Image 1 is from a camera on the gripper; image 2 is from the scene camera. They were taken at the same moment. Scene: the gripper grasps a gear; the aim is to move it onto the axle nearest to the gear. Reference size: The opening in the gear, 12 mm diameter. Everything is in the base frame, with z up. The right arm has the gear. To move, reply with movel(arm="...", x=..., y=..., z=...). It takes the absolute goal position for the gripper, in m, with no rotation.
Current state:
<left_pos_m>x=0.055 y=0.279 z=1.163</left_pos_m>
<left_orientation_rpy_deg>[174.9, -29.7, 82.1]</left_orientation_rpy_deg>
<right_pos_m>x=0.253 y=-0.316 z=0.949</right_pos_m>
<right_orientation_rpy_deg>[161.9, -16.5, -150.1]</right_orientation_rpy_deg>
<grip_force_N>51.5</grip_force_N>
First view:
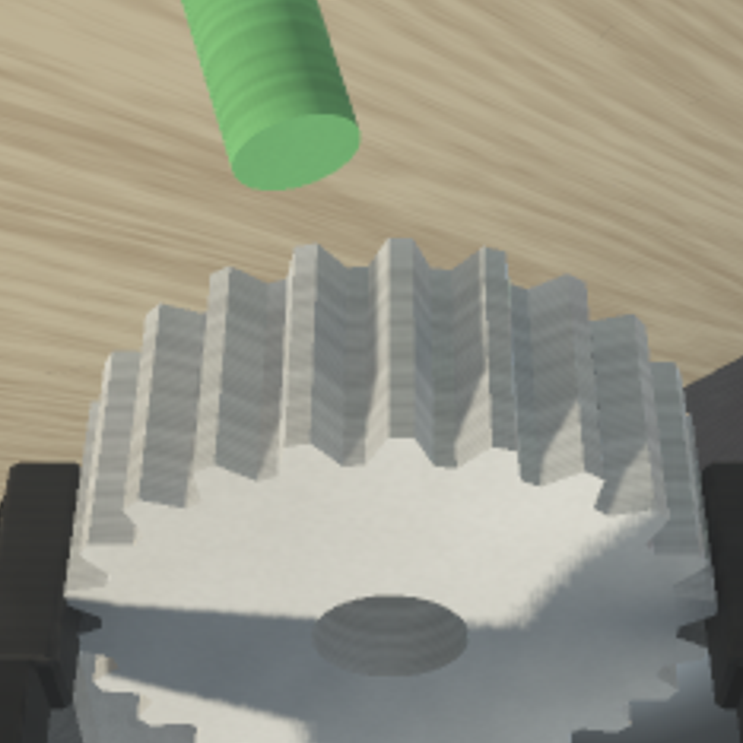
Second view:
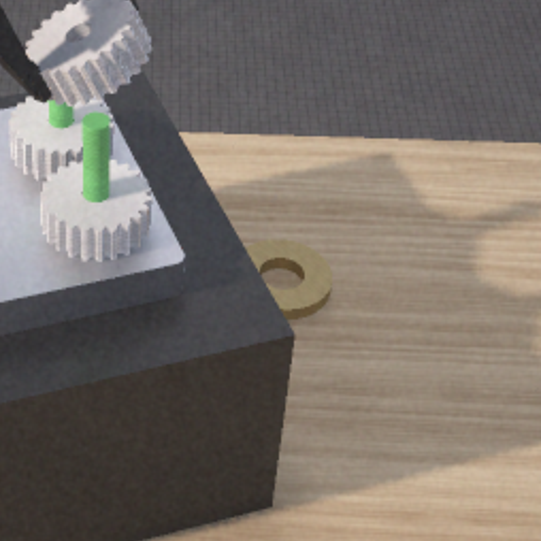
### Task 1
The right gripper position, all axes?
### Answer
x=0.253 y=-0.316 z=0.949
